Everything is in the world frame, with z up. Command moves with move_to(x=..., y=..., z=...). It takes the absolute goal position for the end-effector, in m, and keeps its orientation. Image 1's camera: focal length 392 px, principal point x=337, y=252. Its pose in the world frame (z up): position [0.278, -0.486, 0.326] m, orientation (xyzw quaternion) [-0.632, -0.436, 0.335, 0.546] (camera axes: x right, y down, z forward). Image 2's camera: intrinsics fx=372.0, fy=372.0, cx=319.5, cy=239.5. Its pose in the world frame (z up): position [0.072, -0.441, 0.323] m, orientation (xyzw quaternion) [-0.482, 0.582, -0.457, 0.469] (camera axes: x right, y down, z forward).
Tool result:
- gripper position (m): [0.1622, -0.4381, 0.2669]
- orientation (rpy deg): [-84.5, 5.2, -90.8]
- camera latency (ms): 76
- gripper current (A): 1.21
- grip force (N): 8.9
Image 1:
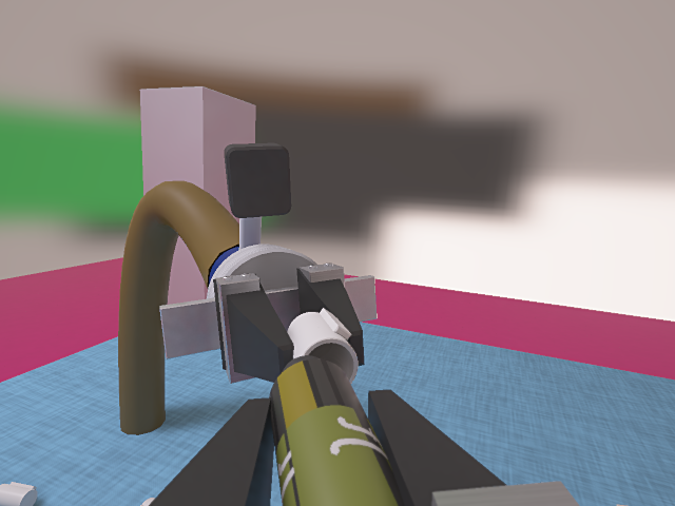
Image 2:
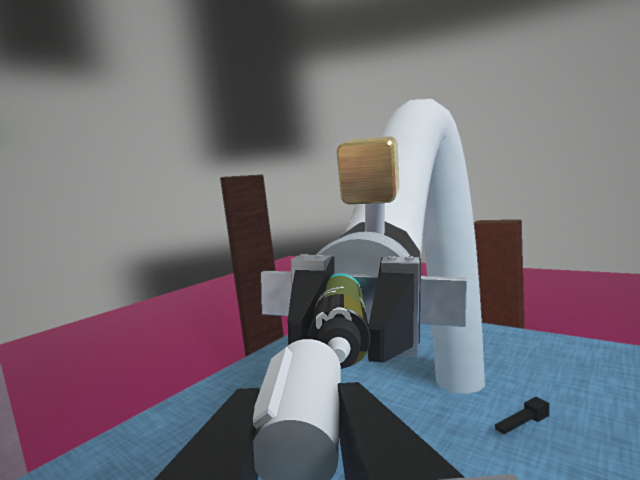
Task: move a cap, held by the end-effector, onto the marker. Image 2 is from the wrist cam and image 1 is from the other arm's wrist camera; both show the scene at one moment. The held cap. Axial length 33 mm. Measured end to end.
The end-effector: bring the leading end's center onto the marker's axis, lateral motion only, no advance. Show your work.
Now at [0.1622, -0.4381, 0.2669]
Move by [-0.0013, -0.0088, 0.0021]
x: 0.1622 - 0.0013 = 0.1609
y: -0.4381 - 0.0088 = -0.4469
z: 0.2669 + 0.0021 = 0.2690
Final answer: move_to(x=0.1609, y=-0.4469, z=0.2690)
